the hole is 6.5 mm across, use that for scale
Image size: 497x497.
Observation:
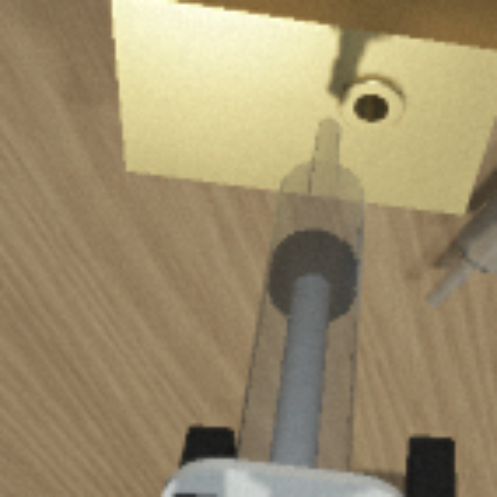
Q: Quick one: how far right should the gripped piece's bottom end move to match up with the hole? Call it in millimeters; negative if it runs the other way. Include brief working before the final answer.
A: Leading end at (329, 128), hole at (371, 108)
Gap along the axis ≈ 5.0 mm
Pushed straight in, it lands at (331, 109)
Its miss has a component of 39.9 px left
Scale that way ≈ 5.53 px/mm
Offset = 39.9 / 5.53 = 7.2 mm
=> 7.2
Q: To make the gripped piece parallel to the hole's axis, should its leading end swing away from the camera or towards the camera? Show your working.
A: Leading end at (329, 128)
50 mm back along its center line: (310, 300)
If it were straight, that would be at (309, 357)
The difference has a component of 48.5 px towards the camera
At about 4.04 px/mm, that's 48.5 / 4.04 = 12.0 mm
Its back end leans asin(12.0 / 50) = 14° that way, so its leading end points away from the camera
=> towards
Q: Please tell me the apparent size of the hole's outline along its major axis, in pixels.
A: 36
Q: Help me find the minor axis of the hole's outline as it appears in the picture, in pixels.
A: 28
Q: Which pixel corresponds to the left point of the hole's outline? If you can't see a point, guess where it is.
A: (353, 106)
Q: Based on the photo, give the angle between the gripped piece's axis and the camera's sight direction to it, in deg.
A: 29
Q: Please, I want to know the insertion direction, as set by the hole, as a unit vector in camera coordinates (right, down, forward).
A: [0.03, -0.84, 0.55]
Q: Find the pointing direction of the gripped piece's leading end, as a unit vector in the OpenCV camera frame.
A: [0.01, -0.68, 0.73]
